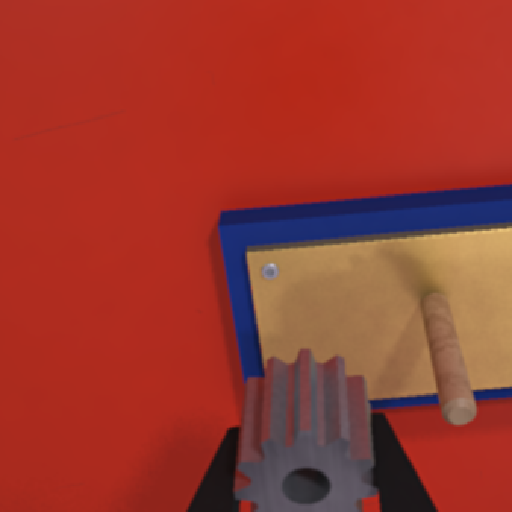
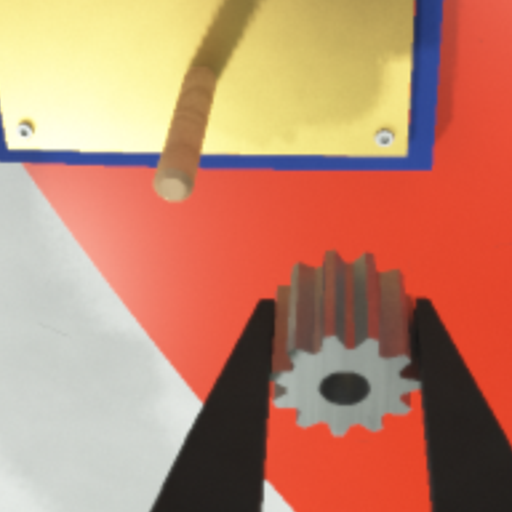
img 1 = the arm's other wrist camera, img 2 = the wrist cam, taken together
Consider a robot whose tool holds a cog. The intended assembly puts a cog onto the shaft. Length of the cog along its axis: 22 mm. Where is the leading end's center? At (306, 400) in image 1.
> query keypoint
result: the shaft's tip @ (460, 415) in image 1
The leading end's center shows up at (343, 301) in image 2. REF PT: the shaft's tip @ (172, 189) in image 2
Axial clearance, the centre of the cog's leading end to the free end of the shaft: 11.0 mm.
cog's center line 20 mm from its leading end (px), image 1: (306, 476)
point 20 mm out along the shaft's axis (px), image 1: (476, 485)
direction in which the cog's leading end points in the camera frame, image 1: [-0.03, -0.44, 0.90]
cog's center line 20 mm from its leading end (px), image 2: (344, 378)
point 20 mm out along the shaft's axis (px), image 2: (155, 256)
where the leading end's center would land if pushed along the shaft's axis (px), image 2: (343, 264)
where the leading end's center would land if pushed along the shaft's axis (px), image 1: (306, 365)
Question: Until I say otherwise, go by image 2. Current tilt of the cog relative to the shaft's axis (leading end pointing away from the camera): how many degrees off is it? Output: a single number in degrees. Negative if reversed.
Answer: 0
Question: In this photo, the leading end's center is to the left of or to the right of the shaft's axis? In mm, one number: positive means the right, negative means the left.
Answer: 34
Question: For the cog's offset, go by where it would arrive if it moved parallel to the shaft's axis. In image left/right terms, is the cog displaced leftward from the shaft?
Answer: No
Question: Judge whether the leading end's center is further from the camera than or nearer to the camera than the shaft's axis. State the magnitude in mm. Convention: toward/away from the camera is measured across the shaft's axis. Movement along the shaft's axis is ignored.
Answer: further, 13 mm
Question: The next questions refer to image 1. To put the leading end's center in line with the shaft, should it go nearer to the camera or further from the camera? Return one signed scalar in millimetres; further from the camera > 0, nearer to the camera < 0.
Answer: 19
